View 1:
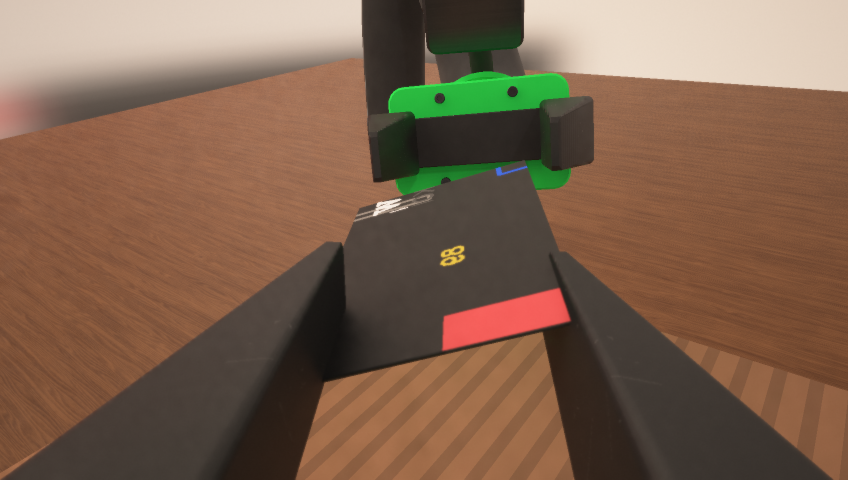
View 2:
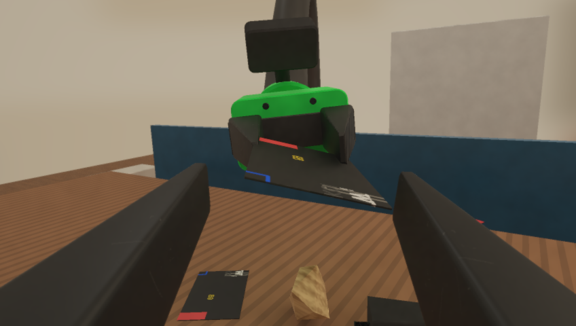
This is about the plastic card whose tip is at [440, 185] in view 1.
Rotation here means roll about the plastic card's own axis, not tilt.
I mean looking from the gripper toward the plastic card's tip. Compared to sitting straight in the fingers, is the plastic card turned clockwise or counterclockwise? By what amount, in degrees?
19.4 degrees counterclockwise
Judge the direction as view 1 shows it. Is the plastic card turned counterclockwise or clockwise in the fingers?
counterclockwise
